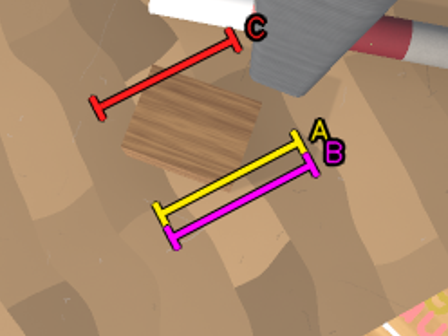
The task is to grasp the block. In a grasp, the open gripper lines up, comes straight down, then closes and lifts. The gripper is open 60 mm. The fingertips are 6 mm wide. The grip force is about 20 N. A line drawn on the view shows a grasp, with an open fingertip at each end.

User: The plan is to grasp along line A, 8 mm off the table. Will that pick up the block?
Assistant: No.
